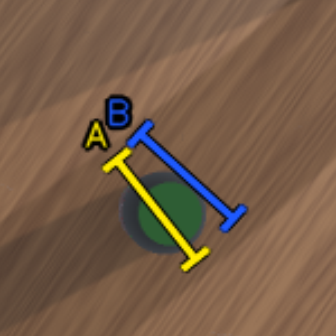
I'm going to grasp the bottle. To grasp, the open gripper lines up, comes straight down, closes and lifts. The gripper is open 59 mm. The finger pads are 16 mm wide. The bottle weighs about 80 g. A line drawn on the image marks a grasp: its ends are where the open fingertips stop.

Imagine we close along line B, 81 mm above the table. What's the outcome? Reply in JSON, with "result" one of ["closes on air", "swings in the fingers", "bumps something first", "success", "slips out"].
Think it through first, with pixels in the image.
Open fingertips: [140, 133] and [233, 218]
Way in: clear.
The fingers overlap it by 23 mm from their tips.
They meet a corner or a slope.
That's too steep for friction to hold.
Answer: {"result": "slips out"}
